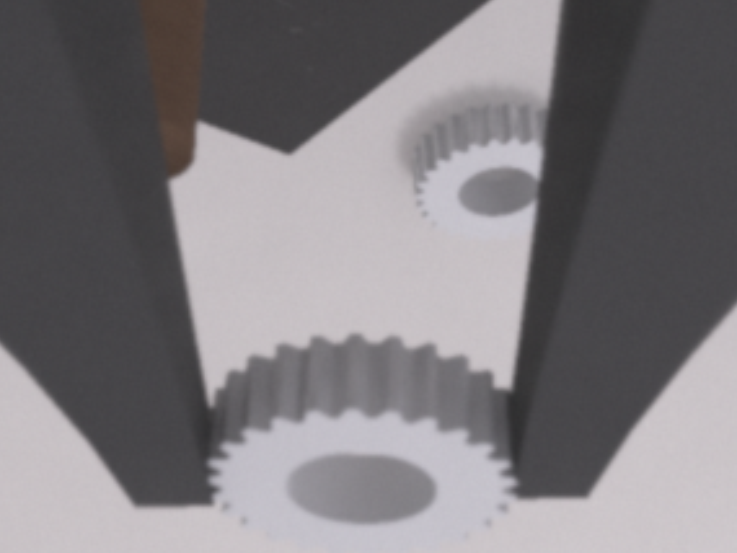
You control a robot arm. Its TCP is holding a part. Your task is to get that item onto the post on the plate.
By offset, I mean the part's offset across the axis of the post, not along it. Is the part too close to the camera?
No.

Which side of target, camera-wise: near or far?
Far.

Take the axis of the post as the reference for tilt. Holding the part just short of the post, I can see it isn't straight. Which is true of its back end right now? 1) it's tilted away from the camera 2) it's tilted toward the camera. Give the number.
2

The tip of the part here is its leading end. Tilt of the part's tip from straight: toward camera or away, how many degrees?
Away, 9°

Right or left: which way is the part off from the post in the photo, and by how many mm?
Right, 23 mm
